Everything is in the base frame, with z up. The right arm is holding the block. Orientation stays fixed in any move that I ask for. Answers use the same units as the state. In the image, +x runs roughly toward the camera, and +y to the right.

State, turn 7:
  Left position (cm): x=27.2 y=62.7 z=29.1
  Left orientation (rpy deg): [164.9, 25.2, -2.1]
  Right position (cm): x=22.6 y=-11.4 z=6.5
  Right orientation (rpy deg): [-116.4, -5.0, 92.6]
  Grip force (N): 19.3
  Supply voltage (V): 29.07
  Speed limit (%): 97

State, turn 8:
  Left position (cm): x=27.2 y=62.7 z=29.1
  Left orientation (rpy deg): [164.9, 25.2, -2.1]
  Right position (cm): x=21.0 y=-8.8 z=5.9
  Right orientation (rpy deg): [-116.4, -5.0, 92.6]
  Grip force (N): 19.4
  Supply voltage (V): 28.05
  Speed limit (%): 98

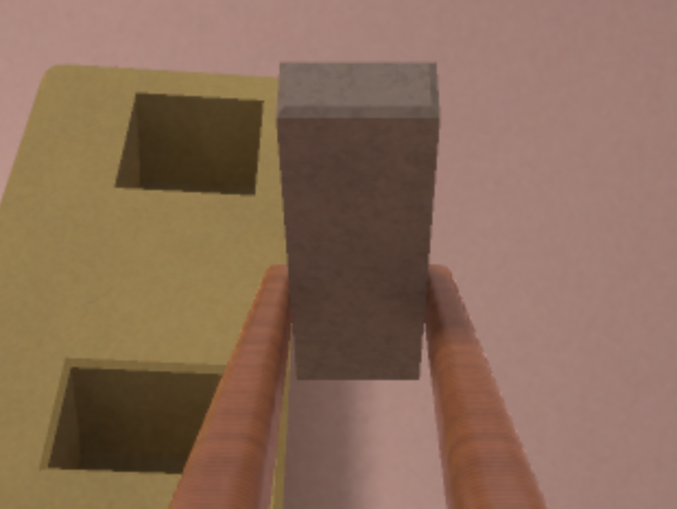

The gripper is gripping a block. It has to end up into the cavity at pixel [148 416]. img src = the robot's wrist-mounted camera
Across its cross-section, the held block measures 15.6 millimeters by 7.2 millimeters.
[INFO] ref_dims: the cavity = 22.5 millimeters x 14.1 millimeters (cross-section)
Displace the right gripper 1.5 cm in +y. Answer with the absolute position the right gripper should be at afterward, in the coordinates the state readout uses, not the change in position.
x=21.0 y=-7.3 z=5.9
